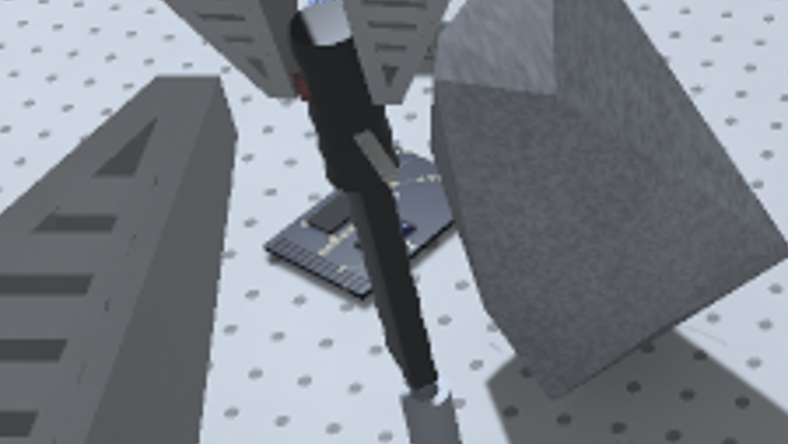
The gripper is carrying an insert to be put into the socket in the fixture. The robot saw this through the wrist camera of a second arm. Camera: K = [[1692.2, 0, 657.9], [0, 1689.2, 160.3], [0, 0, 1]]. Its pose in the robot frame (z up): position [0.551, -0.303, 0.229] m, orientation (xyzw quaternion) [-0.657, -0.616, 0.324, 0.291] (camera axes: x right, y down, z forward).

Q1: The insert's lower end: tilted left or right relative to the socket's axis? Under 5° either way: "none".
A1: none

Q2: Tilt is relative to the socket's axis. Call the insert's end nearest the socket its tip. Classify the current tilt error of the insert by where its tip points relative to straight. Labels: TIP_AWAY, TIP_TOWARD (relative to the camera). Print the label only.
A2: TIP_AWAY

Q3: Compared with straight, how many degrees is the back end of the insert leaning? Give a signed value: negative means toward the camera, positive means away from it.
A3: -4.2°

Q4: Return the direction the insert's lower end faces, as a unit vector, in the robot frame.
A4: [-0.08, 0.00, -1.00]

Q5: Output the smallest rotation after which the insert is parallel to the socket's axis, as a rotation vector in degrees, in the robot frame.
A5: [0, -4, 0]

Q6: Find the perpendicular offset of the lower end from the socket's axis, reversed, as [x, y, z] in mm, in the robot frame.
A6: [0.5, 0.9, 0.0]
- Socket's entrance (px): (424, 390)
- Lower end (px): (417, 381)
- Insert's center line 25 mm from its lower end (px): (387, 266)
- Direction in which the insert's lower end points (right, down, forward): [0.07, 0.73, 0.68]
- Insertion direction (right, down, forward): [0.07, 0.78, 0.62]
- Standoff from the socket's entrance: 2 mm
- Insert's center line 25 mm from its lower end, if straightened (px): (389, 257)
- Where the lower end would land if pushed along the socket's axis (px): (419, 388)
